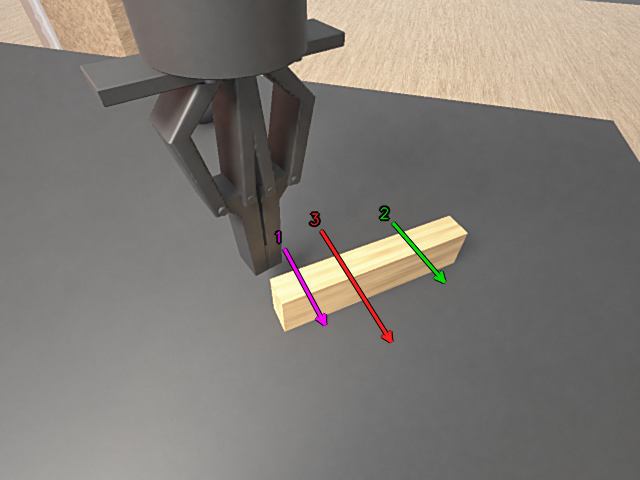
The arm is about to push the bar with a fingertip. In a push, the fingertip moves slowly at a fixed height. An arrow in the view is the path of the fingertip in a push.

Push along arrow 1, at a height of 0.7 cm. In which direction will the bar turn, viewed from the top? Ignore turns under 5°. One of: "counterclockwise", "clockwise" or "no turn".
counterclockwise
